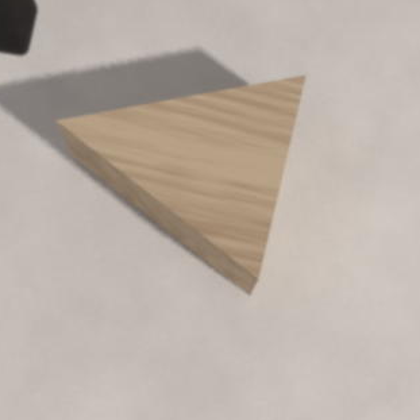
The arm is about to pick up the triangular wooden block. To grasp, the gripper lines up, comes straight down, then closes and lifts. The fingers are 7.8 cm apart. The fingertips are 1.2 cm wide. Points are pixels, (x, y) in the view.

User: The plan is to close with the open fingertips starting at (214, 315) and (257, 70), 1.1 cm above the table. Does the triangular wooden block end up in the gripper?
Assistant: Yes.
